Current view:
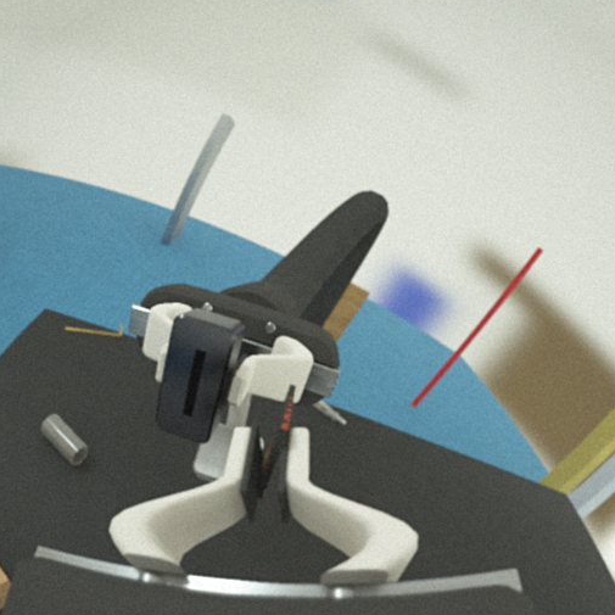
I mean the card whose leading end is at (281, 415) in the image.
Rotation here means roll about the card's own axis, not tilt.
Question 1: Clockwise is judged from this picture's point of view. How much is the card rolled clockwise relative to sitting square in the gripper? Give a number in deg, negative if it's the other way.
20

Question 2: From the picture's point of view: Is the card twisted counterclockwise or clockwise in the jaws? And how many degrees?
clockwise, 20°

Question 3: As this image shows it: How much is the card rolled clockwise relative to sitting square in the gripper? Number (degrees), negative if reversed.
20

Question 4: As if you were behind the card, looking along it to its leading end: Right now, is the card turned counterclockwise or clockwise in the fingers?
clockwise
